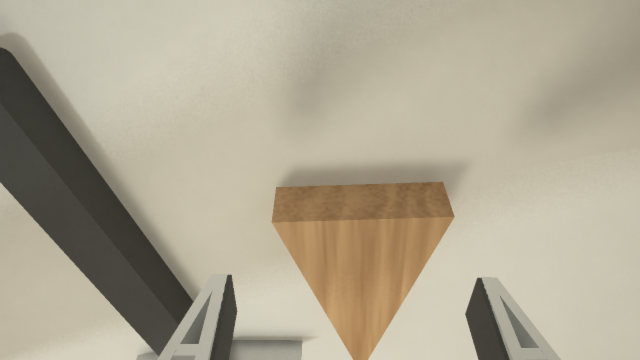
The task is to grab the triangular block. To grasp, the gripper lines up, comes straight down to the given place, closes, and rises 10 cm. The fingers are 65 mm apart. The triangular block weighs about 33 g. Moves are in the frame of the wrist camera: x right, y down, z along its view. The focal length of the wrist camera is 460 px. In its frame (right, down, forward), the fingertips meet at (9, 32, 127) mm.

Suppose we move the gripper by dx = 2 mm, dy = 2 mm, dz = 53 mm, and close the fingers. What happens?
It's held firmly, and lifts cleanly.

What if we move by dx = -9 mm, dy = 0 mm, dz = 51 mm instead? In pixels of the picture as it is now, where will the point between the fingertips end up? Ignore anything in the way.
(319, 261)

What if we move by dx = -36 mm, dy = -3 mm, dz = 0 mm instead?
(222, 282)
